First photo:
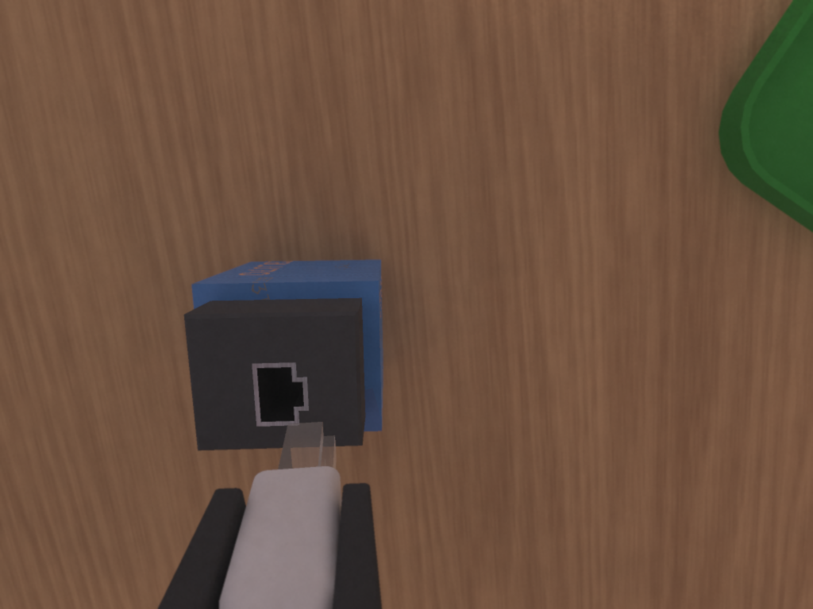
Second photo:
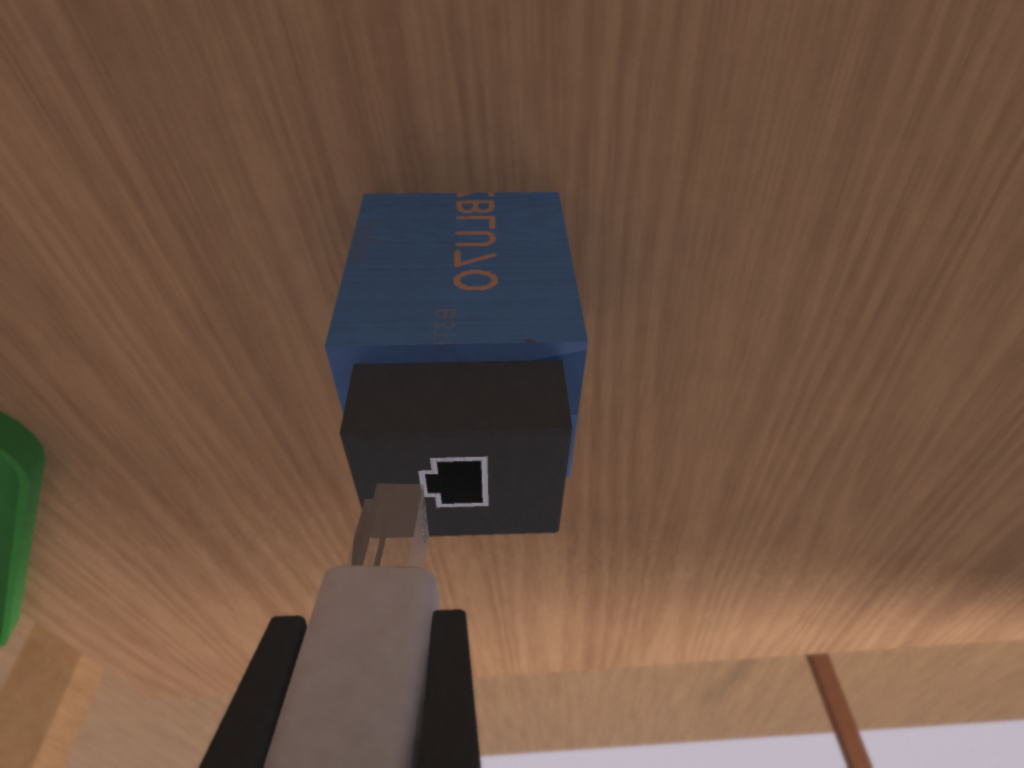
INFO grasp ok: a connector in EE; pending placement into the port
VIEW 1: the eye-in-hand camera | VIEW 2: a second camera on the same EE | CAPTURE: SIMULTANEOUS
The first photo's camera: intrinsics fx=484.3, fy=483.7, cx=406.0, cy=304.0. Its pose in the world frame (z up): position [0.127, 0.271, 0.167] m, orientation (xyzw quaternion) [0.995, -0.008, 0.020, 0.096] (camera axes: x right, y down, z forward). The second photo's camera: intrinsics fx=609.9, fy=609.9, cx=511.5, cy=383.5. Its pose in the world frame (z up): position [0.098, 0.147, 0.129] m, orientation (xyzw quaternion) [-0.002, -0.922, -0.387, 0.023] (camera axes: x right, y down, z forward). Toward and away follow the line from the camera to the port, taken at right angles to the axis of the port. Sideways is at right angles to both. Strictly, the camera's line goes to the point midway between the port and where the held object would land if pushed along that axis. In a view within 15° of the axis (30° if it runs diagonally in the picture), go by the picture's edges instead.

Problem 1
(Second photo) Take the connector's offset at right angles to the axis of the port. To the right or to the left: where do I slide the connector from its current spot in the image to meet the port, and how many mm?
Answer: To the right, 8.6 mm
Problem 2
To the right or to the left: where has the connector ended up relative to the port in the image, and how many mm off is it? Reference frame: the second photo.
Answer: To the left, 8.6 mm
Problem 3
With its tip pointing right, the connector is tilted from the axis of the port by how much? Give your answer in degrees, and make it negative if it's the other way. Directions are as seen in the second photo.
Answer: 5
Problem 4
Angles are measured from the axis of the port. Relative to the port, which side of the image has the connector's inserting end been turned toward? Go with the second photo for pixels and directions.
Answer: Right
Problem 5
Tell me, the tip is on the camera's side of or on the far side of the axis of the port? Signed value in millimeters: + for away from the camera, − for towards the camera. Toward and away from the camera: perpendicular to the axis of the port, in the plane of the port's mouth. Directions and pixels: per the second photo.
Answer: -6.5
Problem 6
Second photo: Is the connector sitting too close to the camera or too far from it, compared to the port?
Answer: Too close
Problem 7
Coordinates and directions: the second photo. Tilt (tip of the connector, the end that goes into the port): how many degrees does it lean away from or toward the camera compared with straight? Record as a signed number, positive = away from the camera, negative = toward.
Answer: 8°
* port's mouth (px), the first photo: (276, 394)
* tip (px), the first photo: (307, 447)
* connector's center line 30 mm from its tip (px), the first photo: (289, 578)
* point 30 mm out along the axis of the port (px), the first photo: (232, 467)
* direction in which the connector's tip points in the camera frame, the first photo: [-0.10, -0.34, 0.94]
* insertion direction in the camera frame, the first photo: [-0.04, -0.19, 0.98]
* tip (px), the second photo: (404, 510)
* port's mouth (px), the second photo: (460, 482)
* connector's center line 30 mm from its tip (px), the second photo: (360, 719)
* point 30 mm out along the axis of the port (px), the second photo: (457, 666)
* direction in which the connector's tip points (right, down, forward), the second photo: [0.02, -0.60, 0.80]
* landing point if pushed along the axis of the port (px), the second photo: (409, 457)
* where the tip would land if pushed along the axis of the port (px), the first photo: (314, 425)
